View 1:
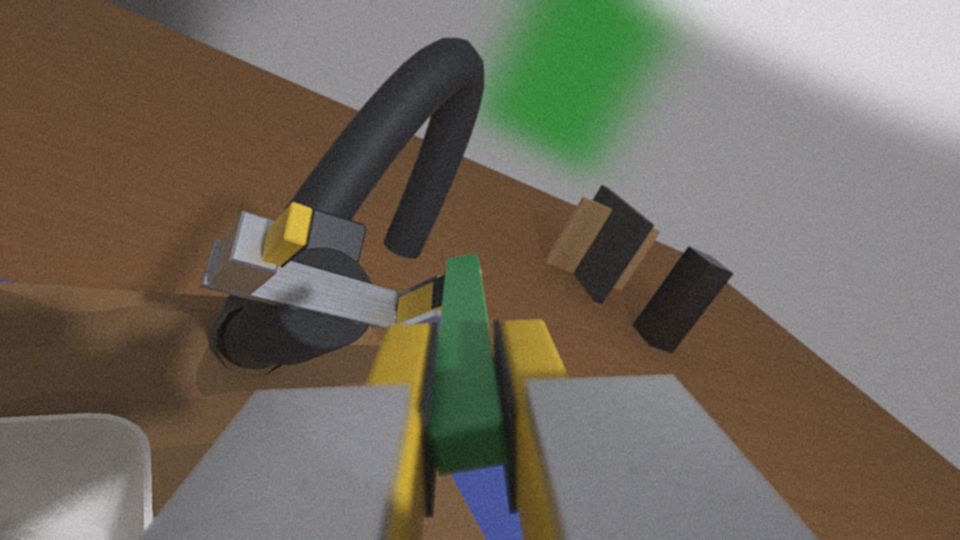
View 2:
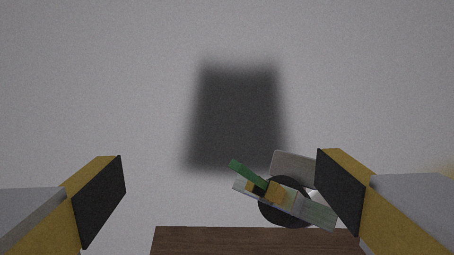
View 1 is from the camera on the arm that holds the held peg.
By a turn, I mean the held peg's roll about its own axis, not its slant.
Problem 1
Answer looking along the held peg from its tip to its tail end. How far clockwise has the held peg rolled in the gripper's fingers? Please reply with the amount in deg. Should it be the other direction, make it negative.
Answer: 9

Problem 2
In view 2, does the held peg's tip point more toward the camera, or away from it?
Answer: toward

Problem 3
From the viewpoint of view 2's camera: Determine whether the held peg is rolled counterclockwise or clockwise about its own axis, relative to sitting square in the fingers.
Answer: clockwise

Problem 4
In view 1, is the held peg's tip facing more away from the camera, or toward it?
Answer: away

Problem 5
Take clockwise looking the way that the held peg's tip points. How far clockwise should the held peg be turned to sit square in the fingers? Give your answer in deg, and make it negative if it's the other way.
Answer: 9
